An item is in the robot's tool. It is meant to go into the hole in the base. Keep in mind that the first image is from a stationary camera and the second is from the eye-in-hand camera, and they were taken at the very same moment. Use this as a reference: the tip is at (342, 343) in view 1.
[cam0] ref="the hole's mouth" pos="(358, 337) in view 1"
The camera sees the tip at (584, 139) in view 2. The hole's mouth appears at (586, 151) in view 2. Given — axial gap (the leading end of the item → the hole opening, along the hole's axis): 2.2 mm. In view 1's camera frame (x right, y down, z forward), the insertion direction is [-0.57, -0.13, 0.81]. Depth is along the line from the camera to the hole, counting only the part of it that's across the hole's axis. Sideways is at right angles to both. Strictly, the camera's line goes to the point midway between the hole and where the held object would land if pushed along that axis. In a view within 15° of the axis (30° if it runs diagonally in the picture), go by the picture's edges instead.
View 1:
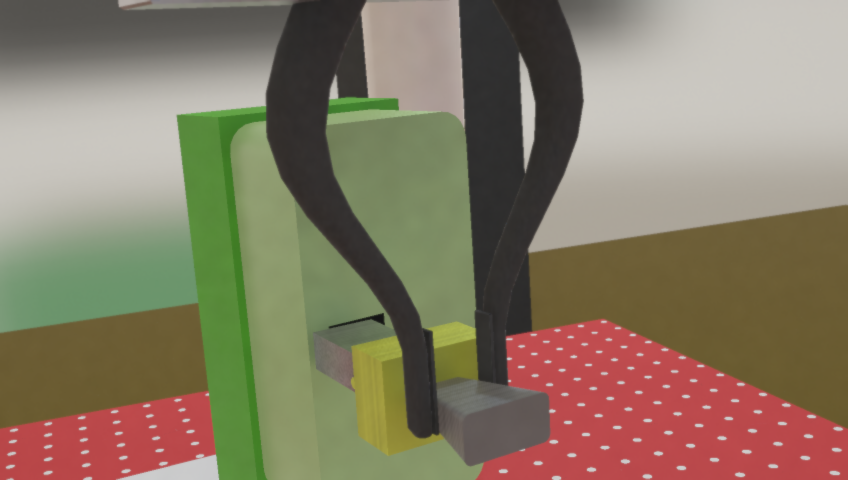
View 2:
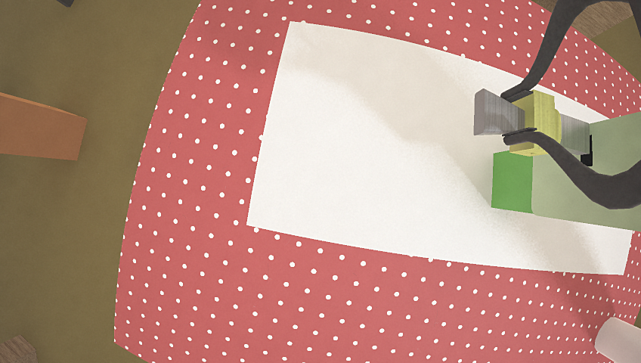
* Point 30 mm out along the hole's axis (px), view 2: (550, 145)
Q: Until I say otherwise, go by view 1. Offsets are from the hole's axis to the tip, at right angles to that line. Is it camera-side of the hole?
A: Yes.
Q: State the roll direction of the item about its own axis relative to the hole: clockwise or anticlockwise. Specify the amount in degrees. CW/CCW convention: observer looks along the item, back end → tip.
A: 0 degrees
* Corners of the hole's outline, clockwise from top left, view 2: (579, 136), (591, 134), (592, 166), (580, 166)
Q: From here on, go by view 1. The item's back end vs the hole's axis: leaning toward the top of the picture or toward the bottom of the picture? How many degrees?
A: 2 degrees down
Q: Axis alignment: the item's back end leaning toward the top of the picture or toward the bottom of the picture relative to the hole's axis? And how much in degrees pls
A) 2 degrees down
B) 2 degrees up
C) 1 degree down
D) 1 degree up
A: A
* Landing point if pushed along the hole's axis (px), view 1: (338, 341)
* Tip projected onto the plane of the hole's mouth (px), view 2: (586, 140)
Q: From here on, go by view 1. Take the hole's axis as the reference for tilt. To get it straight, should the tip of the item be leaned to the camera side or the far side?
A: Lean it 3° to the camera side.
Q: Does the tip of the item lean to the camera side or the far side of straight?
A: It leans to the far side, by 3°.
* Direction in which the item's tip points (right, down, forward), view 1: [-0.52, -0.14, 0.84]
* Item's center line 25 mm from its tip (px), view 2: (553, 130)
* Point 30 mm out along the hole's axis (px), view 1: (424, 364)
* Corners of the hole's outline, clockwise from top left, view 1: (328, 326), (383, 312), (386, 348), (331, 363)
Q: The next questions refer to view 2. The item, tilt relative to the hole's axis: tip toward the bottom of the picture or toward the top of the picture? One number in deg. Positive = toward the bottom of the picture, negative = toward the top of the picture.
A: 3
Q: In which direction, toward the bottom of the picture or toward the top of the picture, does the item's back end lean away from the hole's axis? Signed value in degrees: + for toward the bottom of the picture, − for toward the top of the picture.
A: -3
